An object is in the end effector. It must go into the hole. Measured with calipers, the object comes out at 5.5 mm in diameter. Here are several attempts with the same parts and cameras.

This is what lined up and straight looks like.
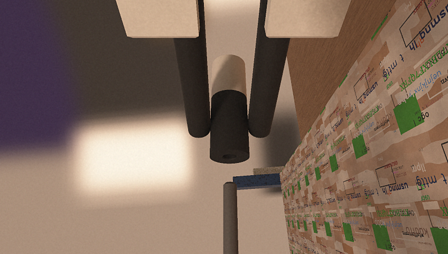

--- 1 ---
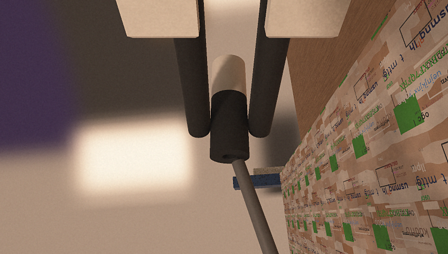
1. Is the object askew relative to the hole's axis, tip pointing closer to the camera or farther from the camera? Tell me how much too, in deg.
1.4° closer
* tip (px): x=237, y=159
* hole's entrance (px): x=229, y=157
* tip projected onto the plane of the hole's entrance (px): x=237, y=157
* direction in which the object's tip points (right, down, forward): [-0.30, -0.85, 0.42]

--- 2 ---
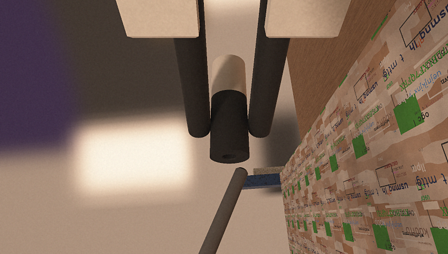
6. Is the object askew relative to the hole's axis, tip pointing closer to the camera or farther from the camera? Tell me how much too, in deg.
6.8° farther
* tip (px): x=242, y=169
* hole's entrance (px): x=229, y=157
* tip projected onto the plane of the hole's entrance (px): x=242, y=156
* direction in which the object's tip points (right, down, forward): [0.40, -0.77, 0.50]

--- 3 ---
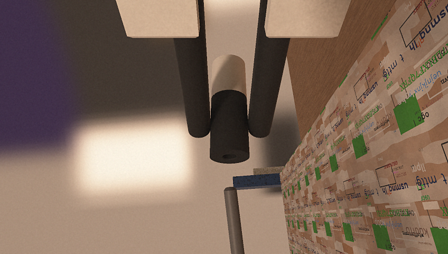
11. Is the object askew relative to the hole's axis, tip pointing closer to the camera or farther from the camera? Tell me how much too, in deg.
21.0° closer
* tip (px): x=229, y=187
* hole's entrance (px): x=229, y=157
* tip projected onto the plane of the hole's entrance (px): x=229, y=161
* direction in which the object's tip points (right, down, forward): [-0.12, -0.99, 0.11]

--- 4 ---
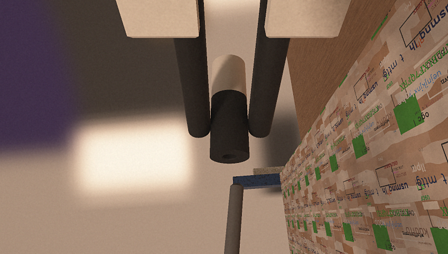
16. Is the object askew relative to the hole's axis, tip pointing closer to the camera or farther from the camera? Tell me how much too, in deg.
0.4° farther
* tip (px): x=237, y=184
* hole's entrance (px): x=229, y=157
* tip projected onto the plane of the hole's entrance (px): x=236, y=157
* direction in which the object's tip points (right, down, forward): [0.10, -0.88, 0.46]

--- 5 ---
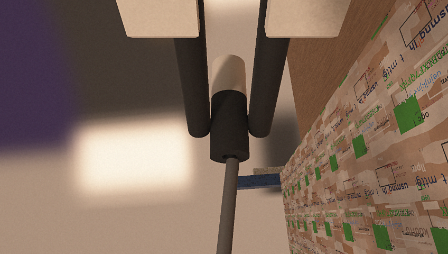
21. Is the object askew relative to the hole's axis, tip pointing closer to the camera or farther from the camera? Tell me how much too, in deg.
0.4° farther
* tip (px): x=233, y=158
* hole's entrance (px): x=229, y=157
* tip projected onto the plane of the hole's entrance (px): x=233, y=157
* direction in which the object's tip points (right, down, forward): [0.11, -0.88, 0.46]
